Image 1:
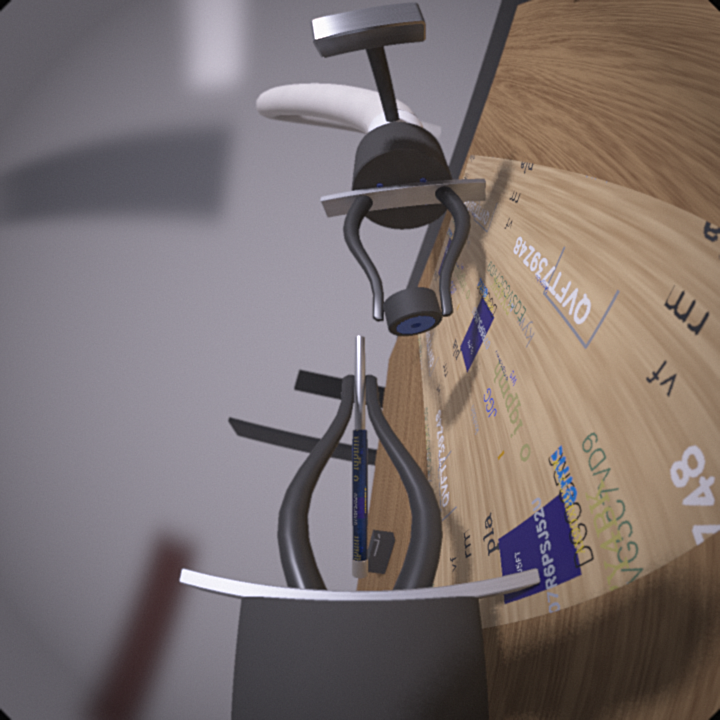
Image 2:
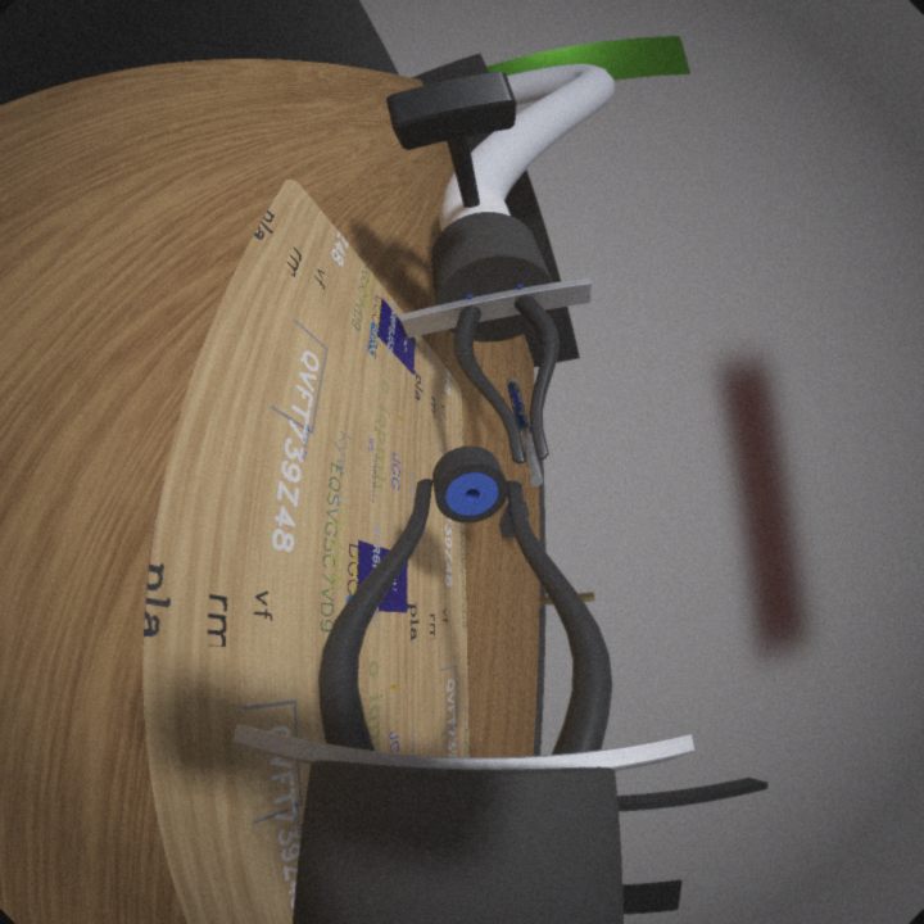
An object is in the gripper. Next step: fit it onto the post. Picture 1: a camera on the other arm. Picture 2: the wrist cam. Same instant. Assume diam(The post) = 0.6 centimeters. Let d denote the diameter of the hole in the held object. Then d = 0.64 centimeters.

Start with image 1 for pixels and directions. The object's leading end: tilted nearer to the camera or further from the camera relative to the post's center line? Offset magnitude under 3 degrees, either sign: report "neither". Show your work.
Leading end at (415, 325)
10 mm back along its center line: (411, 309)
If it were straight, that would be at (414, 309)
The difference has a component of 0.3 px further from the camera
At about 0.74 px/mm, that's 0.3 / 0.74 = 0.4 mm
Its back end leans asin(0.4 / 10) = 2° that way, so its leading end points nearer to the camera
So: neither

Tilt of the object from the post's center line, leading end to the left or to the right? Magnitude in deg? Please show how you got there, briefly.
Leading end at (415, 325)
10 mm back along its center line: (411, 309)
If it were straight, that would be at (414, 309)
The difference has a component of 3.0 px to the left
At about 1.76 px/mm, that's 3.0 / 1.76 = 1.7 mm
Its back end leans asin(1.7 / 10) = 10° that way, so its leading end points to the right
So: Right, 10 degrees

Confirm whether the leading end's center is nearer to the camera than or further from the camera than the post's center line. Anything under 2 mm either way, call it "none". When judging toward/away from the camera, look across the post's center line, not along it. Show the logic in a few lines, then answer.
Image 1: leading end at (415, 325), post at (359, 337)
Image 2: leading end at (466, 474), post at (536, 481)
Let g be the gap along the axis, d the offset away from image 1's camera, and s the offset to the right in image 1
s ≈ 31.9 mm
In image 1 it looks 6.9 mm out along the axis: 0.95 g - 0.33 d + 0.03 s = 6.9
In image 2 it looks -10.0 mm out along the axis: 0.57 g + 0.81 d - 0.13 s = -10.0
Solving: g = 3.0 mm, d = -9.3 mm
So: Nearer

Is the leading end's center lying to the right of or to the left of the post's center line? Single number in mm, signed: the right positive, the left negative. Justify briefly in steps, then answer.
Leading end at (415, 325), post at (359, 337)
Gap along the axis ≈ 3.1 mm
Pushed straight on, it lands at (416, 330)
Its miss has a component of 56.6 px to the right
Scale that way ≈ 1.78 px/mm
Offset = 56.6 / 1.78 = 31.8 mm
So: 31.8
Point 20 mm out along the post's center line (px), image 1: (359, 306)
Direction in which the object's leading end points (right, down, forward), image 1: [0.16, 0.94, -0.31]
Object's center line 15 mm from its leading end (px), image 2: (472, 494)
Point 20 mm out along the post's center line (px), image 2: (542, 507)
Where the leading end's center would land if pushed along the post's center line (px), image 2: (466, 471)
